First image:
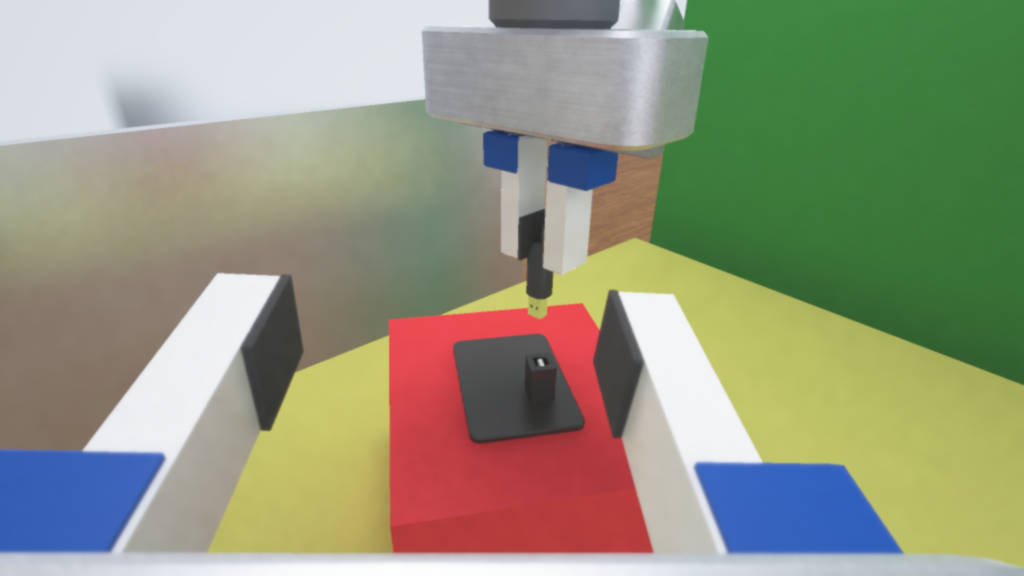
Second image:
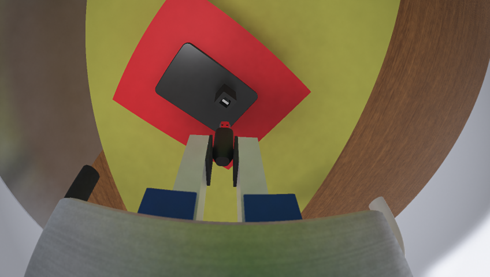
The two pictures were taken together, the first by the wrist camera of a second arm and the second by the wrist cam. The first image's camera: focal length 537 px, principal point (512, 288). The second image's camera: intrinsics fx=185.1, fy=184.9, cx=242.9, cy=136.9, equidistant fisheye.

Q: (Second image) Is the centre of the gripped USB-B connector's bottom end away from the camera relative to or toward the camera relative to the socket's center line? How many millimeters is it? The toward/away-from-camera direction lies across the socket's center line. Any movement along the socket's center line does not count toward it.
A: Away, 4.7 mm

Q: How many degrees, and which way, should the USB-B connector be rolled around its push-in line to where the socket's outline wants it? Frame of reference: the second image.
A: 36° clockwise.

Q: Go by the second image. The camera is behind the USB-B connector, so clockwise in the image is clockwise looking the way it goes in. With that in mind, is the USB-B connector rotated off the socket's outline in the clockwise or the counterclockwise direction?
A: It's rotated off in the counterclockwise direction.

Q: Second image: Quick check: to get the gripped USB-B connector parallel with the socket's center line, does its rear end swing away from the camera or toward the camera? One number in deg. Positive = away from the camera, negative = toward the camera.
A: 1

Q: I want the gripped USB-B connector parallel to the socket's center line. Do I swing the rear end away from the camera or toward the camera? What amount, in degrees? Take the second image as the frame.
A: Away, 1°
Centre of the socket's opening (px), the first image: (541, 361)
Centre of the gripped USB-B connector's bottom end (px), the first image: (538, 314)
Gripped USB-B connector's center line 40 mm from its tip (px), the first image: (541, 243)
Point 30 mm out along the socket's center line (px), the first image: (543, 315)
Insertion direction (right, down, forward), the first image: [-0.02, 0.88, 0.47]
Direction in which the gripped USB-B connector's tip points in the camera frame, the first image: [-0.01, 0.90, 0.44]
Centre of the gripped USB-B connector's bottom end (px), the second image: (224, 125)
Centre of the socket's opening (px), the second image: (225, 102)
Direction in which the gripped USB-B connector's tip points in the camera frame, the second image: [-0.05, -0.55, 0.83]
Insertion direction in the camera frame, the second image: [-0.08, -0.57, 0.82]
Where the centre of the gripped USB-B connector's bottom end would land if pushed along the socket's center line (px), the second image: (225, 107)
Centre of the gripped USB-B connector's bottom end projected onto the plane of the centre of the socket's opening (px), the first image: (535, 365)

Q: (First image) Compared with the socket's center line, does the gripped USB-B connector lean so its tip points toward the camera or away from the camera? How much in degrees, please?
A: Toward, 2°
